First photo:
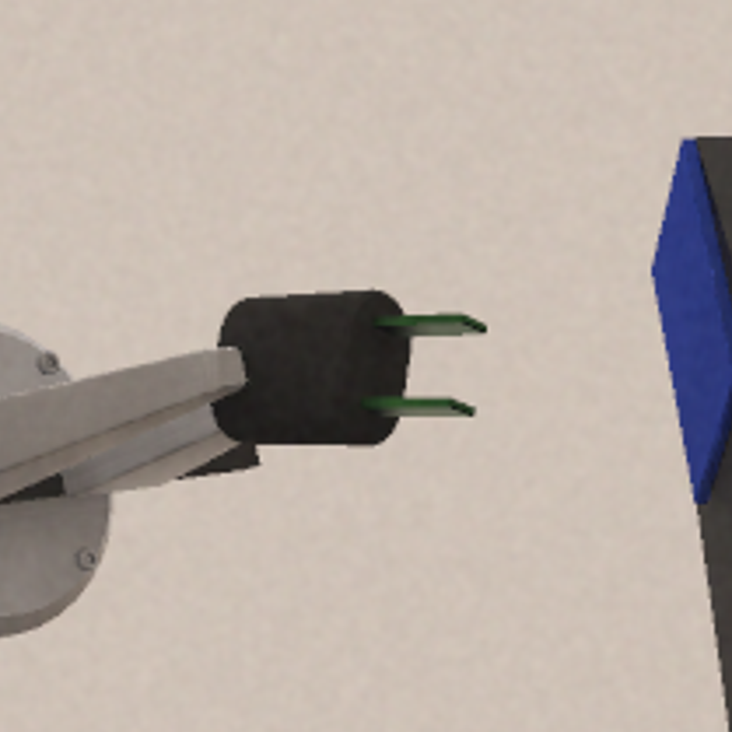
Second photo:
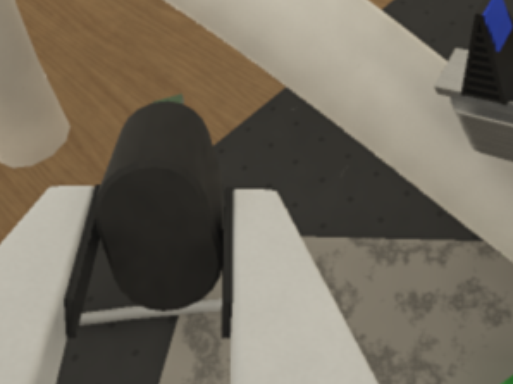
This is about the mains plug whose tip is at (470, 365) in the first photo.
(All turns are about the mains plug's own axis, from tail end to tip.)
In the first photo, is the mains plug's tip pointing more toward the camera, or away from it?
toward
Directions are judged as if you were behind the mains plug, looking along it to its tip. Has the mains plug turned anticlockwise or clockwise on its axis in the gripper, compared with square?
anticlockwise
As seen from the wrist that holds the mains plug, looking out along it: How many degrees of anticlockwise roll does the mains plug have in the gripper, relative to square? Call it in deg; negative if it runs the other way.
+18
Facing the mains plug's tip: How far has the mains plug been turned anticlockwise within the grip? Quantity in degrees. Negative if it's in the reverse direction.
-18
